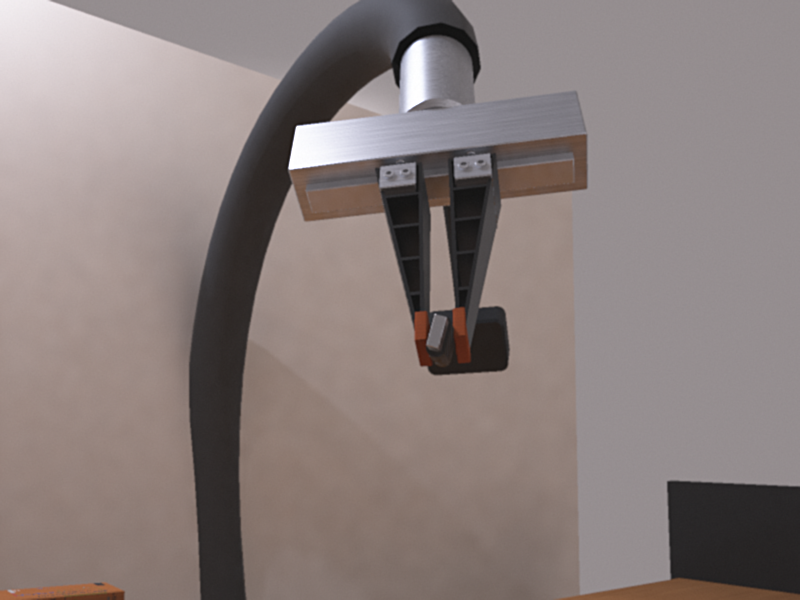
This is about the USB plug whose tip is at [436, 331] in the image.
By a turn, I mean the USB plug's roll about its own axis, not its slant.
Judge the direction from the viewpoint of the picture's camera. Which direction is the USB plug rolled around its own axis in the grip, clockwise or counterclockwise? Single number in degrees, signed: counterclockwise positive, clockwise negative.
-20
